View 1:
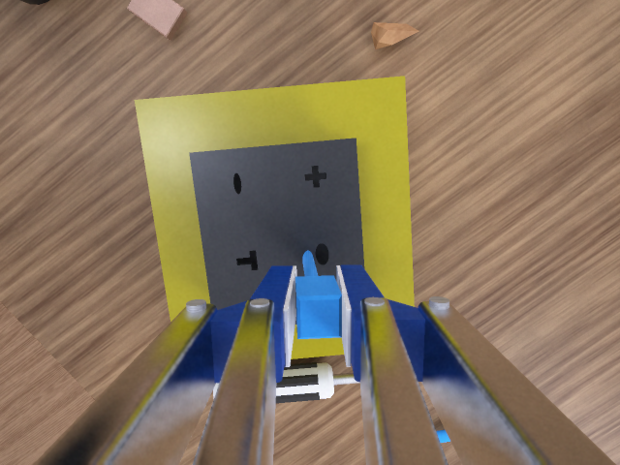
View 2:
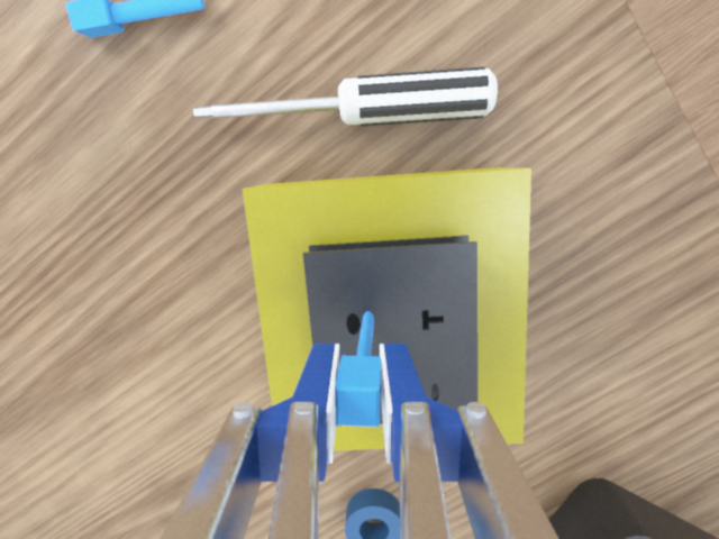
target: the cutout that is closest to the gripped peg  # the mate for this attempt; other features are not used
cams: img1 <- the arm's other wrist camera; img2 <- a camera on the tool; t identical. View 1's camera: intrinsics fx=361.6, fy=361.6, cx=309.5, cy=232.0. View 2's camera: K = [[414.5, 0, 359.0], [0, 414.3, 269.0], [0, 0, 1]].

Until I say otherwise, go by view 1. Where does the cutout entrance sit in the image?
[322, 254]
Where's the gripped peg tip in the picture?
[307, 260]
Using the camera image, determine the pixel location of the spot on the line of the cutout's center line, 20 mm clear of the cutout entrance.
[324, 265]
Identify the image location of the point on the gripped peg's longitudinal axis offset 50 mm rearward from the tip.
[315, 296]
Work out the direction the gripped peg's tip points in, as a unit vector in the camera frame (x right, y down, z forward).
[-0.05, -0.17, 0.98]
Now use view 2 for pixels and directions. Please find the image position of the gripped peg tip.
[368, 320]
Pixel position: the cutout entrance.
[353, 324]
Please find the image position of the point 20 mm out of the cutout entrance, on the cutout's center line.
[351, 342]
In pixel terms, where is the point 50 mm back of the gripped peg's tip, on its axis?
[361, 376]
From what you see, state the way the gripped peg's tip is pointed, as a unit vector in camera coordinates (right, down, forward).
[0.07, -0.25, 0.97]
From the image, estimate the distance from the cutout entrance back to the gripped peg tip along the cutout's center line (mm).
1.5 mm
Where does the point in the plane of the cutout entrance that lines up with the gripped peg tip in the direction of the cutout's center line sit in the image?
[368, 319]
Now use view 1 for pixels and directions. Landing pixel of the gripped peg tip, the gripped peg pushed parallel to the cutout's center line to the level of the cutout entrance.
[307, 259]
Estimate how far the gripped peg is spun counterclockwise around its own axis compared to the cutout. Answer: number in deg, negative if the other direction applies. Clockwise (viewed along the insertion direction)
-4
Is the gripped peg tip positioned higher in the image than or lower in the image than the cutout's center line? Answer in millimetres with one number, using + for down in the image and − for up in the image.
2.4
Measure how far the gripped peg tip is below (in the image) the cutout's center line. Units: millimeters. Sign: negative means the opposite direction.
2.4
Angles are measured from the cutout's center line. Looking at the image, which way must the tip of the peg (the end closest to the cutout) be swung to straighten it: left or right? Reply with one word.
right
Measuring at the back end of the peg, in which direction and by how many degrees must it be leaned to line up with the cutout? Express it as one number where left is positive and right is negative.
+2°
